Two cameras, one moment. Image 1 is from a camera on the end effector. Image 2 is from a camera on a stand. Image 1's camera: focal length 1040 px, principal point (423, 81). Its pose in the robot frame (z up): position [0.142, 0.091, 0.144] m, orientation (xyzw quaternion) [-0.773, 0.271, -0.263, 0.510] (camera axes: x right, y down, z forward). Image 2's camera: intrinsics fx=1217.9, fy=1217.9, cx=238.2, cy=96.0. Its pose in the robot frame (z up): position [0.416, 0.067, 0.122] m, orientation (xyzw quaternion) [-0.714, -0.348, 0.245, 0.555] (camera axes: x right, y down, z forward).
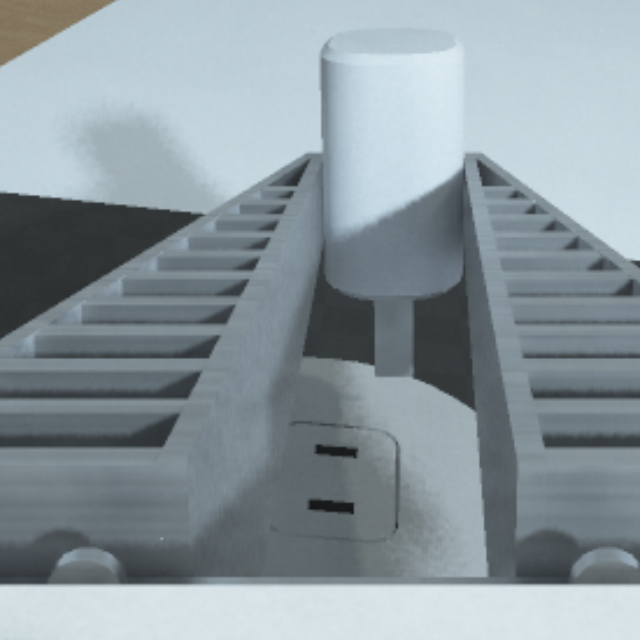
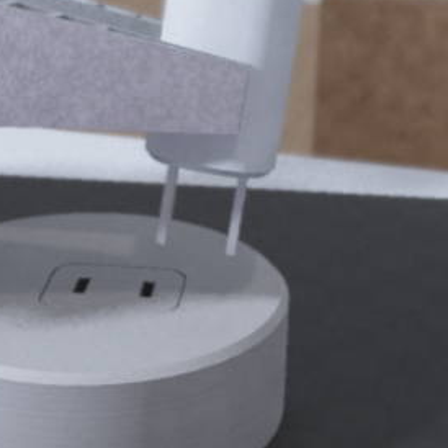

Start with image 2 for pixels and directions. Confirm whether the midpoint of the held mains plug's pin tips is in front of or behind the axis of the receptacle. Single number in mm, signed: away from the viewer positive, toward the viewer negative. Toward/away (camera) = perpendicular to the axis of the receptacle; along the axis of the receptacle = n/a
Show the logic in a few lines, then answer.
Image 2: tip at (196, 245), receptacle at (114, 287)
Image 1: tip at (394, 357), receptacle at (333, 477)
Let g be the gap along the axis, d the offset away from image 2's camera, and s the offset to the right in image 2
s ≈ 15.1 mm
In image 2 it looks 7.4 mm out along the axis: 0.91 g + 0.41 d - 0.01 s = 7.4
In image 1 it looks 7.9 mm across the axis (right is positive): -0.99 d - 0.14 s = 7.9
Solving: g = 12.9 mm, d = -10.1 mm
So: -10.1
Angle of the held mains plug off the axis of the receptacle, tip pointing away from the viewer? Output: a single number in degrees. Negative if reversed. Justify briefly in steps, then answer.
If it were straight, the held mains plug would be seen about 68° from end-on
It's seen about 75° from end-on
Its top leans 75 - 68 = 7° away from the viewer, so its tip points toward the viewer
So: -7
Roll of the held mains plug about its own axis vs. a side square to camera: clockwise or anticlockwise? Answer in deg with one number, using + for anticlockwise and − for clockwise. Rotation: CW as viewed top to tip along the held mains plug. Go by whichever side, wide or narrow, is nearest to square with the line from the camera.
-4
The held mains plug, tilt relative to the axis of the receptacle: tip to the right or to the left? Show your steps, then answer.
Tip at (196, 245)
30 mm back along its center line: (222, 84)
If it were straight, that would be at (201, 86)
The difference has a component of 21.8 px to the right
At about 5.65 px/mm, that's 21.8 / 5.65 = 3.9 mm
Its top leans asin(3.9 / 30) = 7° that way, so its tip points to the left
So: Left
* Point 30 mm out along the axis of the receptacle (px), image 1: (353, 320)
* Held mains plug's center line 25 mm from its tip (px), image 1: (394, 221)
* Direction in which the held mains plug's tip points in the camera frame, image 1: [0.00, 0.97, 0.24]
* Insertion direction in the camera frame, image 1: [-0.13, 0.93, 0.34]
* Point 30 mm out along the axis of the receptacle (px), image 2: (116, 138)
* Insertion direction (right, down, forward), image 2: [-0.04, 0.96, 0.26]
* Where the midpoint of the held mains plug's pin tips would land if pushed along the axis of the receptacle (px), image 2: (194, 310)
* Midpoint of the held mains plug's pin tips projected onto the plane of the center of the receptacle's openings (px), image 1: (386, 417)
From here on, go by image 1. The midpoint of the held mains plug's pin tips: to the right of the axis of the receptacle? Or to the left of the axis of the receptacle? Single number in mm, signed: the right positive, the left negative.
+7.4
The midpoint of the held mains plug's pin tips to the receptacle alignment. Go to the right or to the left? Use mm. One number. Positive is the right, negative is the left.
-7.4
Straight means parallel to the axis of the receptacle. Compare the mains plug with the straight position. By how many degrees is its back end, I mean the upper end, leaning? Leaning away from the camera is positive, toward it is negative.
+6°
